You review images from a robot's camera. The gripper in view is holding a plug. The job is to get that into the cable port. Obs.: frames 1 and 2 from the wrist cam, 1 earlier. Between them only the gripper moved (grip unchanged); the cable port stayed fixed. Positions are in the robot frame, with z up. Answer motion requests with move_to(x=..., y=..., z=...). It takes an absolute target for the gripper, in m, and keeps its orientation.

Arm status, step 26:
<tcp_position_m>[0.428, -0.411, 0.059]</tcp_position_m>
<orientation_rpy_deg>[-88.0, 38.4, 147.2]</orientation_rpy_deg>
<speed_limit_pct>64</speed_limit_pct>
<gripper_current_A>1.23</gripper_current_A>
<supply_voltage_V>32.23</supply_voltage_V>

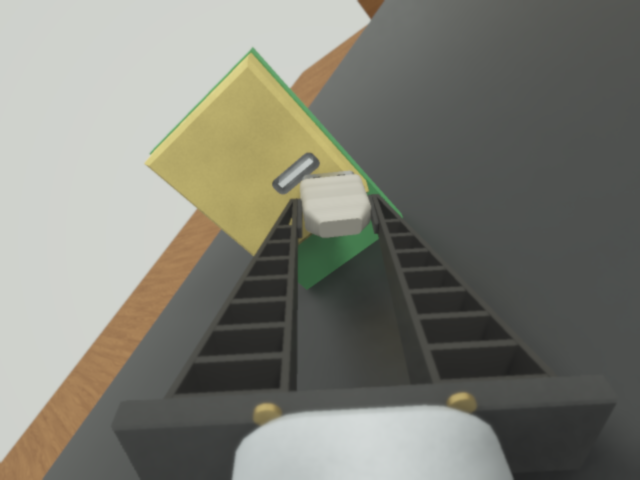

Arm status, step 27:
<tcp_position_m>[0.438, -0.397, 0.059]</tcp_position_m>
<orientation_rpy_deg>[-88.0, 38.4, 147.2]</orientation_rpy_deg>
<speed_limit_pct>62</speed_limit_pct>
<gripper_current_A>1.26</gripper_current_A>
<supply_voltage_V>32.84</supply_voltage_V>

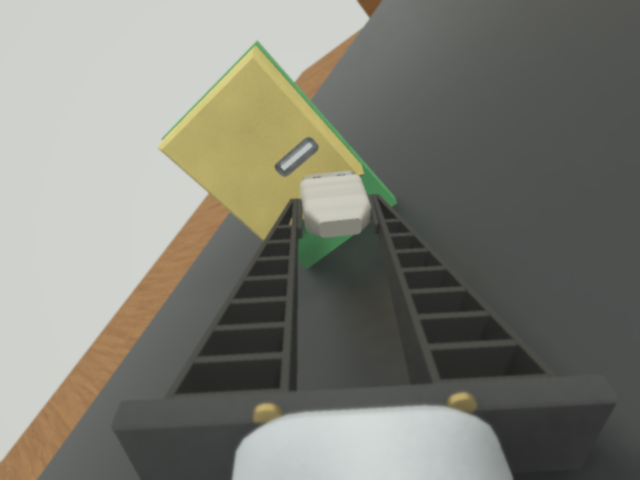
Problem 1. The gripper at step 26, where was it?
[0.428, -0.411, 0.059]
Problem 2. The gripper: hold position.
move_to(x=0.438, y=-0.397, z=0.059)
